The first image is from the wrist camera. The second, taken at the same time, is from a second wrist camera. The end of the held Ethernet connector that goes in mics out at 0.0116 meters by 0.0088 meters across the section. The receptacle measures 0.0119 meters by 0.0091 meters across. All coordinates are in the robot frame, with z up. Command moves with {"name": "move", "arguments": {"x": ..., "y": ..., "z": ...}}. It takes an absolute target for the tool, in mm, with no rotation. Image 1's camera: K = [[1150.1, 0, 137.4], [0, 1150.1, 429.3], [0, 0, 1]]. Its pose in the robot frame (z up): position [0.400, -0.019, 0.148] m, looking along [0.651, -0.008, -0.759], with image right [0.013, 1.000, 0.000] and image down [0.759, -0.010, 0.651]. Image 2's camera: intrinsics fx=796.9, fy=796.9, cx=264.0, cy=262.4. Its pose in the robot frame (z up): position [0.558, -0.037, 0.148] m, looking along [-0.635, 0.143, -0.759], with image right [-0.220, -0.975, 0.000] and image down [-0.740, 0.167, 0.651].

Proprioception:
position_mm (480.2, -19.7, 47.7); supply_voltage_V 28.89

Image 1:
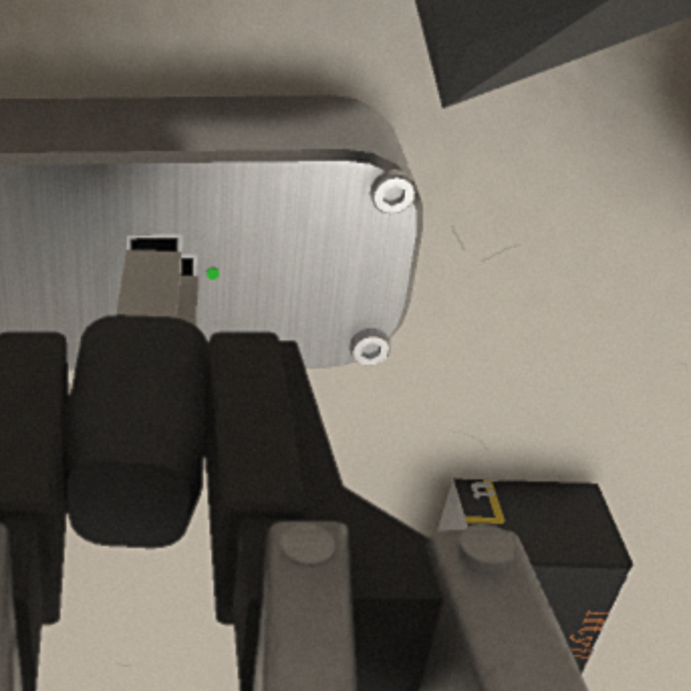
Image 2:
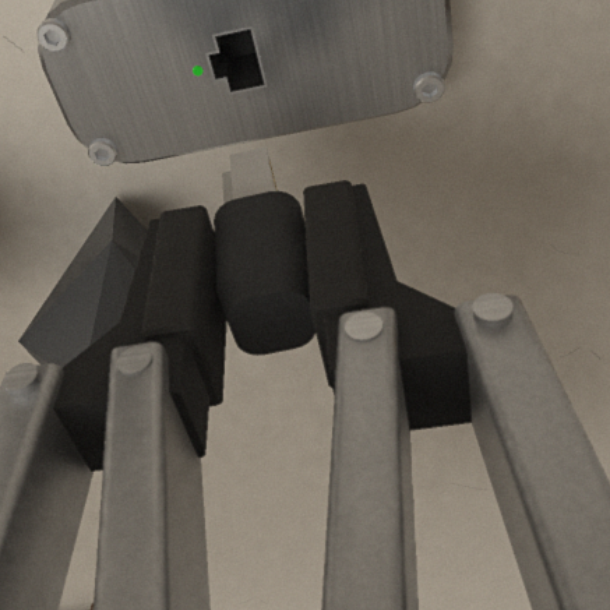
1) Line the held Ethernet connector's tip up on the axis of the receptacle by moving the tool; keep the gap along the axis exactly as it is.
{"name": "move", "arguments": {"x": 492.0, "y": -19.4, "z": 47.7}}
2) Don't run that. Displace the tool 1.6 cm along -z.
{"name": "move", "arguments": {"x": 480.2, "y": -19.7, "z": 31.7}}
